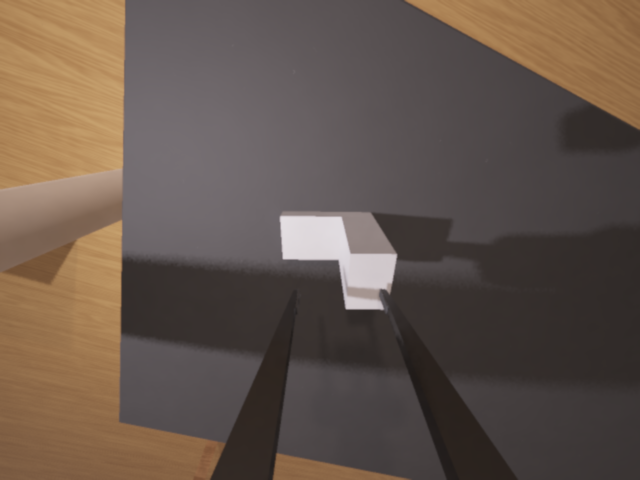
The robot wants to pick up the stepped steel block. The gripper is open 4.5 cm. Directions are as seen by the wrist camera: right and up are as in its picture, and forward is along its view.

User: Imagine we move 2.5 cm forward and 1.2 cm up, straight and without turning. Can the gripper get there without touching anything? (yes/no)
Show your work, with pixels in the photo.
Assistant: Path of the gripper's tip: [339, 291] to [336, 266]
Height above the table: 8.0 cm to 5.3 cm
After 0.7 cm, a finger hits the stepped steel block at [378, 281].
Answer: no

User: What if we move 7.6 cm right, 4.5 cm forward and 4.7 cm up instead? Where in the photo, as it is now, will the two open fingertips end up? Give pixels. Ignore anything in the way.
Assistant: [404, 218] and [463, 217]

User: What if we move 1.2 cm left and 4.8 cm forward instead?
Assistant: [290, 278] and [348, 277]

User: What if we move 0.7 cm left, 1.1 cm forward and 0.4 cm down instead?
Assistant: [289, 294] and [362, 294]

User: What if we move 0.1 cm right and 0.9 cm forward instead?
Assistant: [302, 288] and [376, 288]
